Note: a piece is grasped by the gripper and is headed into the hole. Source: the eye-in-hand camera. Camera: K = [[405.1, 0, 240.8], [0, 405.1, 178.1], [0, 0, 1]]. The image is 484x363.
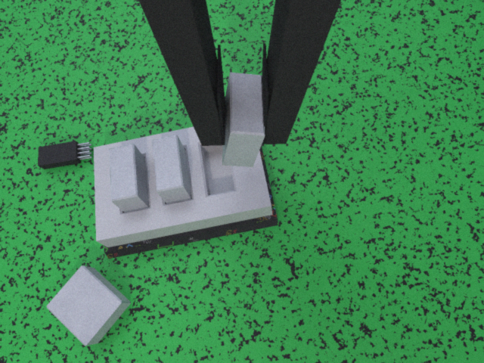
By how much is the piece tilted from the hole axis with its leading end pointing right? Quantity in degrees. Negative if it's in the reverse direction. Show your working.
Leading end at (237, 138)
20 mm back along its center line: (244, 109)
If it were straight, that would be at (230, 112)
The difference has a component of 14.3 px right
At about 2.67 px/mm, that's 14.3 / 2.67 = 5.4 mm
Its back end leans asin(5.4 / 20) = 16° that way, so its leading end points left
=> -16
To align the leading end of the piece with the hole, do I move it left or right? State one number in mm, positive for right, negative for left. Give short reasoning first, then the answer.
Leading end at (237, 138), hole at (216, 165)
Gap along the axis ≈ 30.8 mm
Pushed straight in, it lands at (244, 168)
Its miss has a component of 25.6 px right
Scale that way ≈ 2.04 px/mm
Offset = 25.6 / 2.04 = 12.5 mm
=> -12.5
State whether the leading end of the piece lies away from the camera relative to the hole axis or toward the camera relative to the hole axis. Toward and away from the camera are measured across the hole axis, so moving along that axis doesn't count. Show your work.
Leading end at (237, 138), hole at (216, 165)
Gap along the axis ≈ 30.8 mm
Pushed straight in, it lands at (244, 168)
Its miss has a component of 10.7 px toward the camera
Scale that way ≈ 1.84 px/mm
Offset = 10.7 / 1.84 = 5.8 mm
=> toward
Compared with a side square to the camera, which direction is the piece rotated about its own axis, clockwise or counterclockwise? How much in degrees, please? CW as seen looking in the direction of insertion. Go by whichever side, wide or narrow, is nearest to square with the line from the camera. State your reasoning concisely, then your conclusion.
Across its leading end, its midline runs from (224, 137) to (250, 139)
Square to the camera, that would run from (224, 134) to (249, 141)
So it's rolled about 14° counterclockwise
=> counterclockwise, 14°
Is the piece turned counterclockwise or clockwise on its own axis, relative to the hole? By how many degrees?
clockwise, 9°
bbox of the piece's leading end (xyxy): [223, 111, 250, 166]
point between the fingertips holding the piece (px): (243, 122)
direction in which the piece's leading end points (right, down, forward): [-0.16, 0.44, 0.88]
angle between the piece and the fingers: 10°
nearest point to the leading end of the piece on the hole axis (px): (205, 135)
